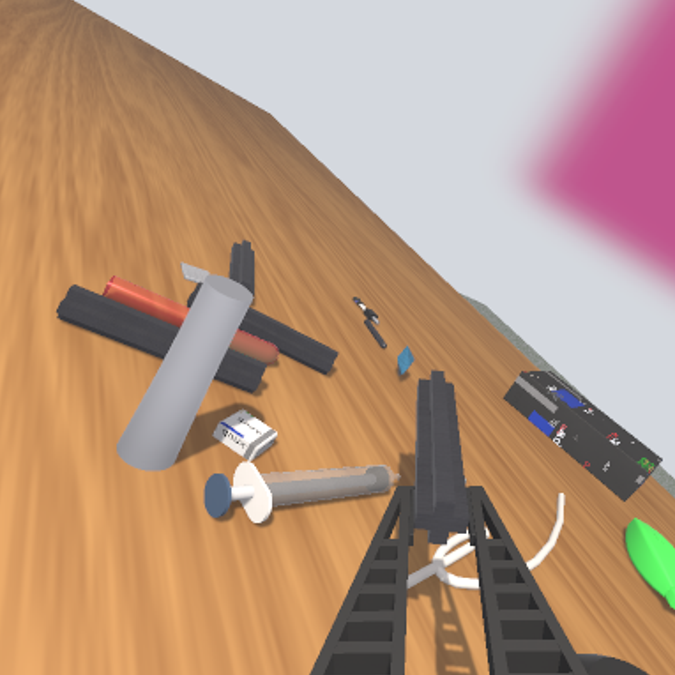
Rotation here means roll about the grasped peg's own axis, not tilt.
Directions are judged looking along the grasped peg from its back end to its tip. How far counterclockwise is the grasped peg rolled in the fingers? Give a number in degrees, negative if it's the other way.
-8
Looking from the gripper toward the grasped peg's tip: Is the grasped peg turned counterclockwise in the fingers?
no
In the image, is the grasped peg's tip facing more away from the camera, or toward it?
away
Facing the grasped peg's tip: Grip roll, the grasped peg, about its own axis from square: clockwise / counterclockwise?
counterclockwise
